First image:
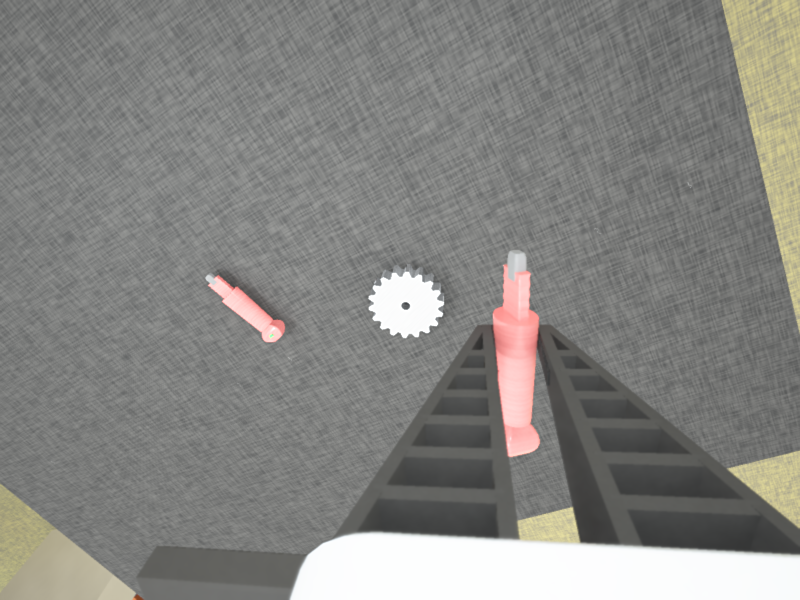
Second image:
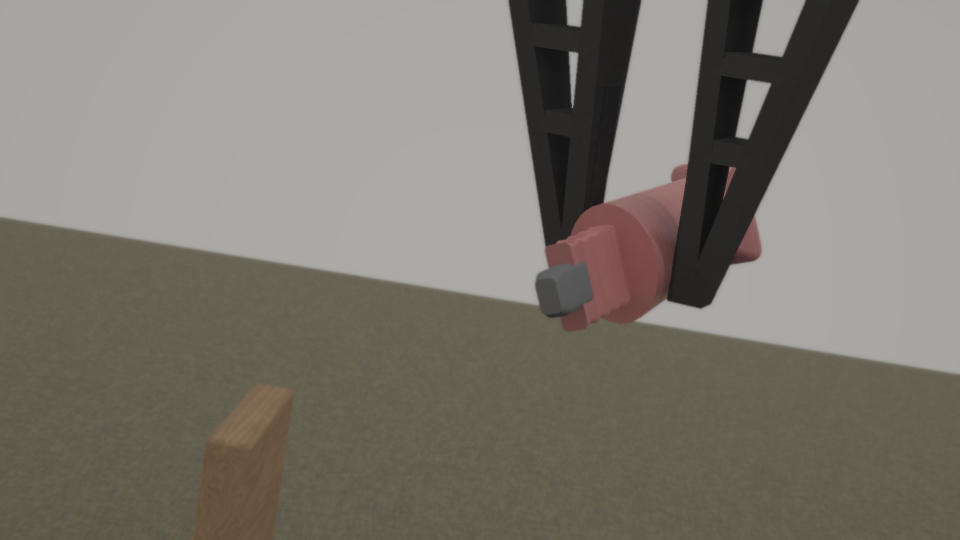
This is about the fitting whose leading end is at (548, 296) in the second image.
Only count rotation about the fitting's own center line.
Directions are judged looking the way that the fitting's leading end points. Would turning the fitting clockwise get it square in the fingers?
No
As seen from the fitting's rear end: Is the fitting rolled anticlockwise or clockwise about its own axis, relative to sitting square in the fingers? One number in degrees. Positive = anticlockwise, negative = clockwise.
-21
